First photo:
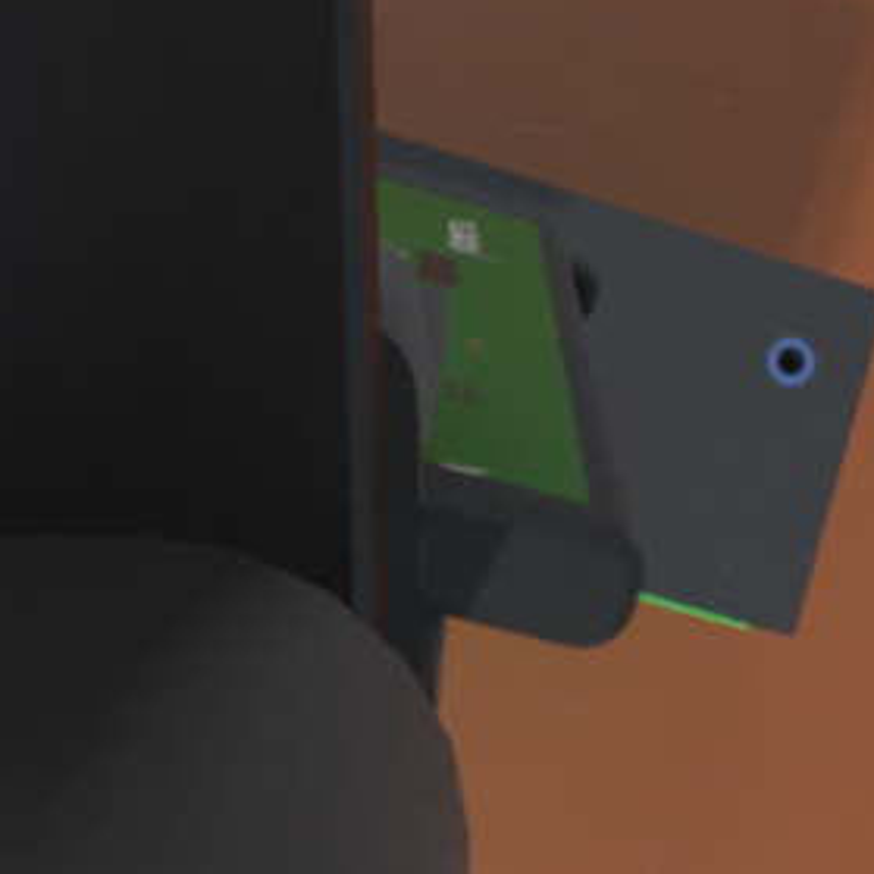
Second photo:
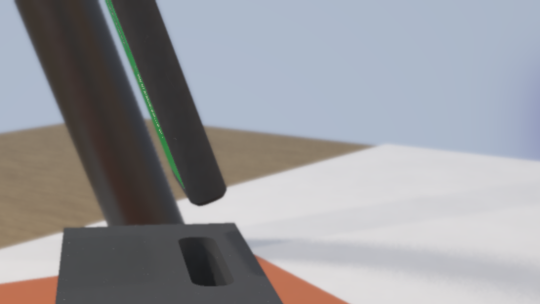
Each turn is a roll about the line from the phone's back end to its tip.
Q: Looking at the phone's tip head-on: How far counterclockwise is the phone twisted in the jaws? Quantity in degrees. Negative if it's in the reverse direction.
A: 16
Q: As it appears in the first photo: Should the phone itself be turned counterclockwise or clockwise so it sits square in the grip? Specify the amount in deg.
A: counterclockwise, 16 deg
